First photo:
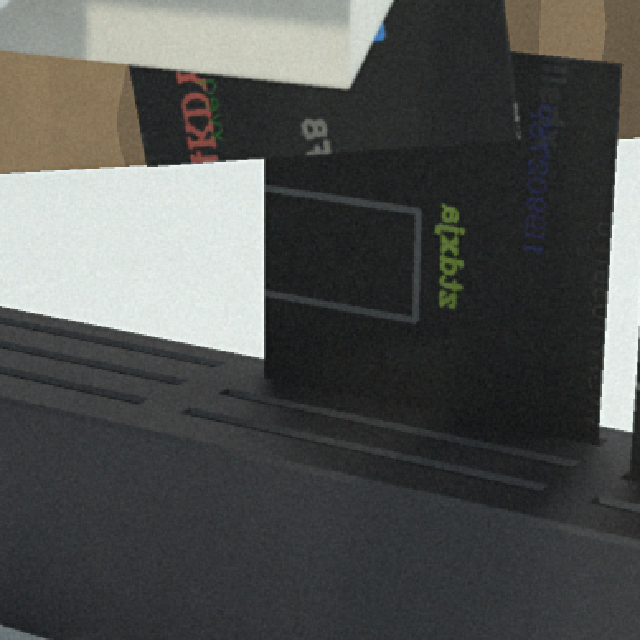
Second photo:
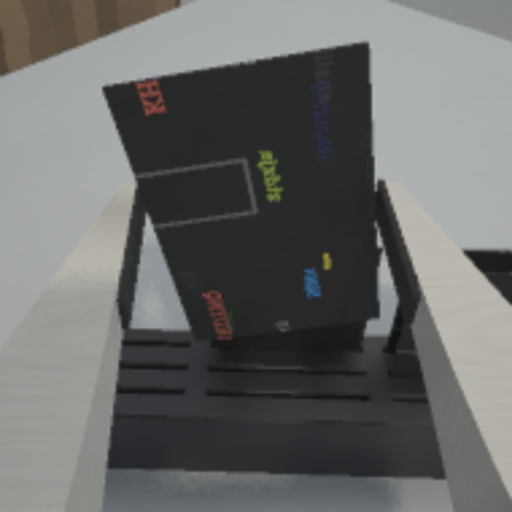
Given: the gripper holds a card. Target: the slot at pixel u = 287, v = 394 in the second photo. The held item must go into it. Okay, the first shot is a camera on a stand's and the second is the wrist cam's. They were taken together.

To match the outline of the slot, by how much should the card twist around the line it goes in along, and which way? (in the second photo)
Clockwise, 3°.
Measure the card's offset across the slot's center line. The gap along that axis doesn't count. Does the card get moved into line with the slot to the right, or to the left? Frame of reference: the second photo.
right
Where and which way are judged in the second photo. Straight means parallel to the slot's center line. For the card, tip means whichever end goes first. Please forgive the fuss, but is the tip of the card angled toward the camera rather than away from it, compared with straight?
No
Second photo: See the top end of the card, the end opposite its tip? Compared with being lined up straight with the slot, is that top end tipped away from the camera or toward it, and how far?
Toward the camera, 2 degrees.
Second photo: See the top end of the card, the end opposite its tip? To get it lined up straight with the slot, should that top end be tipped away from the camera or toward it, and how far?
Away from the camera, 2 degrees.
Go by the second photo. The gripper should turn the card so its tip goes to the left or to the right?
So the tip goes to the left.
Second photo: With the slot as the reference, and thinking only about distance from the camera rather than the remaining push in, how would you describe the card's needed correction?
Further from the camera
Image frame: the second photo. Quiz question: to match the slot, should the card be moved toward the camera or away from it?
Away from it
